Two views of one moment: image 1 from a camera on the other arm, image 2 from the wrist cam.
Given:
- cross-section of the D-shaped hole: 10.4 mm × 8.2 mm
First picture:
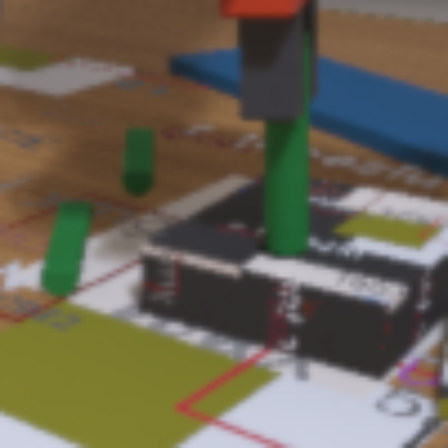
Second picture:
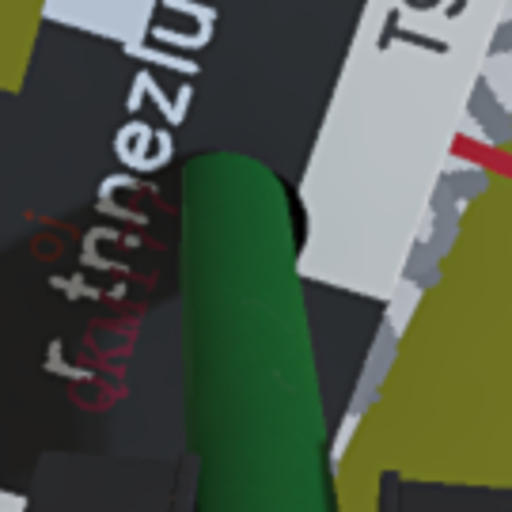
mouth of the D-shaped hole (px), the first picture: [278, 251]
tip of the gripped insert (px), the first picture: [287, 246]
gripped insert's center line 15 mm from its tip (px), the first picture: [287, 188]
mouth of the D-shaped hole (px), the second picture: [241, 225]
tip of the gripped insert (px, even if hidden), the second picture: [220, 208]
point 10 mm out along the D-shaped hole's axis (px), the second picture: [232, 291]
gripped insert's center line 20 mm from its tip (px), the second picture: [233, 368]
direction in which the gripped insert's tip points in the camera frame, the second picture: [-0.11, -0.31, 0.94]
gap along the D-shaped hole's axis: 0.7 mm
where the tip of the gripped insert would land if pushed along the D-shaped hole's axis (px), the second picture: [221, 204]
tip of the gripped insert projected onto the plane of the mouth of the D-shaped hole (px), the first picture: [287, 249]
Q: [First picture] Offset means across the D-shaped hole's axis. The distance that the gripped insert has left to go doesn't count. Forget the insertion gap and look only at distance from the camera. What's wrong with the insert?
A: Too far from the camera.
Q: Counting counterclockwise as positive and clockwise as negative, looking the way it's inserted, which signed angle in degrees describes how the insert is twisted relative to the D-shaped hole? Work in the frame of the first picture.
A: 14.4°
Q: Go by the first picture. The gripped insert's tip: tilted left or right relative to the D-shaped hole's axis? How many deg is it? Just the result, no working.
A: 4.1° right
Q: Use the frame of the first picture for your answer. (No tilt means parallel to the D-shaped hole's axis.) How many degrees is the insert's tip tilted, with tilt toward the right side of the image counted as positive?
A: 4.1°
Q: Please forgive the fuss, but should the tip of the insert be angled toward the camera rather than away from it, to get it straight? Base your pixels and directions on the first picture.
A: Yes
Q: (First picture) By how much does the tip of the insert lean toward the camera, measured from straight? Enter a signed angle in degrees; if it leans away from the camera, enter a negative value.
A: -6.4°
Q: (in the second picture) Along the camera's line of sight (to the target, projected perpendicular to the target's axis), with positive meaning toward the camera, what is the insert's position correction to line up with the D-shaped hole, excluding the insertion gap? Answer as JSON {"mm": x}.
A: {"mm": -1.5}
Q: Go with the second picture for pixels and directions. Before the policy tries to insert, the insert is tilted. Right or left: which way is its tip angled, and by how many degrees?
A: Left, 7.2 degrees
